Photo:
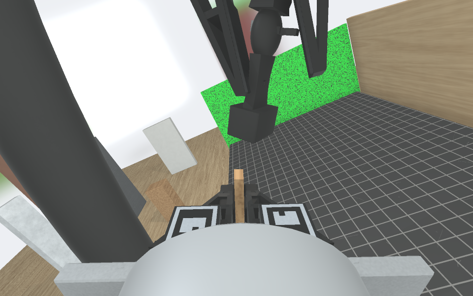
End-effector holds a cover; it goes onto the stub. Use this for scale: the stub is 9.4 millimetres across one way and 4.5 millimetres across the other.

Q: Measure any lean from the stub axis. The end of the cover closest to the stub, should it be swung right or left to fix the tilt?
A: It should be swung right.
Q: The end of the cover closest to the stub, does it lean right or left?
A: It leans left.
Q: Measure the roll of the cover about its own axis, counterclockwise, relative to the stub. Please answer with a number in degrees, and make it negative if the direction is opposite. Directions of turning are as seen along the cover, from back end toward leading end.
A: -34
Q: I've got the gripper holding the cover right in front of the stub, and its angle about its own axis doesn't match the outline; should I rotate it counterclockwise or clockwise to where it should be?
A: Rotate it 34° counterclockwise.
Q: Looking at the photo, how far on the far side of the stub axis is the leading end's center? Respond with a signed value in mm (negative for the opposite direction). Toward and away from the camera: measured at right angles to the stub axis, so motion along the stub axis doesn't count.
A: -4.0
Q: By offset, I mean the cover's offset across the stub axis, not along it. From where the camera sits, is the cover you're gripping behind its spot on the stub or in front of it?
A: In front
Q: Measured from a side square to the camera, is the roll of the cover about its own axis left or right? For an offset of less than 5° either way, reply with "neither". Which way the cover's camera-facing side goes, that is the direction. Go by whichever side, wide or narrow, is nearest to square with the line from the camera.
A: Left
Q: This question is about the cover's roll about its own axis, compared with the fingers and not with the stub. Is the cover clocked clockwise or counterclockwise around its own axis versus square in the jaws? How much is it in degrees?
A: Clockwise, 19°
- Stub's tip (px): (238, 174)
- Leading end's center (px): (251, 133)
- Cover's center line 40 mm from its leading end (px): (267, 26)
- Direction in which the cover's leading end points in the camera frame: [-0.11, 0.91, 0.40]
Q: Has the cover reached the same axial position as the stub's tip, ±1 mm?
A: No
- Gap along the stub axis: 22.1 mm
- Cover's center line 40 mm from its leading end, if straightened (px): (250, 26)
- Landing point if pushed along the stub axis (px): (251, 178)
